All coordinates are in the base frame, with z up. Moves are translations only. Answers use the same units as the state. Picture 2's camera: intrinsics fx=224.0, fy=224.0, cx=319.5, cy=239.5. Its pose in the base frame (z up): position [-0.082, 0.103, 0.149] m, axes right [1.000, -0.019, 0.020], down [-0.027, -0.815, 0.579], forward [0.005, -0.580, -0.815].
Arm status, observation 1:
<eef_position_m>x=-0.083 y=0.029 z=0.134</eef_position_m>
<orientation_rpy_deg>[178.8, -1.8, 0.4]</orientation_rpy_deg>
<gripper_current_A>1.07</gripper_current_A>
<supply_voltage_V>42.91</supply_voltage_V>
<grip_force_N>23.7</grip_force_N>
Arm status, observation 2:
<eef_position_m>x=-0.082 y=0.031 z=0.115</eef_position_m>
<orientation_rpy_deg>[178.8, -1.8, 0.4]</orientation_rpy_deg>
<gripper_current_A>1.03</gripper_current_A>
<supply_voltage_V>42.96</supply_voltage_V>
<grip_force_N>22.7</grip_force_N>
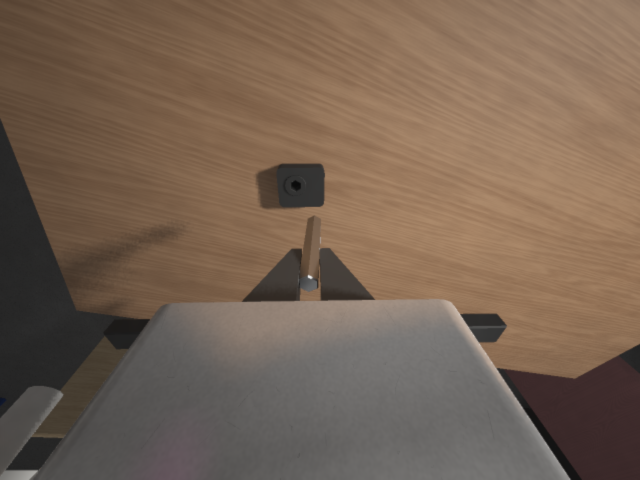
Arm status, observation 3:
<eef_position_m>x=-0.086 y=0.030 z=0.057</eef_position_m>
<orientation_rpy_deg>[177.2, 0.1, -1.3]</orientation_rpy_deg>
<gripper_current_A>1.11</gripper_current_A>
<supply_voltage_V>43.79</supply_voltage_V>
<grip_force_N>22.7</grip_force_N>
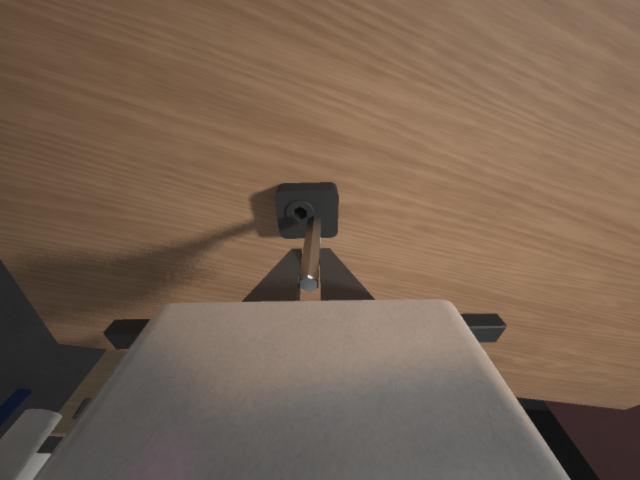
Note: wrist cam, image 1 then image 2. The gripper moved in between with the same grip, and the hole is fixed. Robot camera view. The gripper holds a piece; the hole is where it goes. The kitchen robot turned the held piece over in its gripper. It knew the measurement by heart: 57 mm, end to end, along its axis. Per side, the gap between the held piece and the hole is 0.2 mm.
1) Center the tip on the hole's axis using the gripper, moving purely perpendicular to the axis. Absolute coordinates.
x=-0.096 y=0.030 z=0.057
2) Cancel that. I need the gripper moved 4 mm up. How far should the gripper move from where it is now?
x=0.000 y=0.000 z=0.004
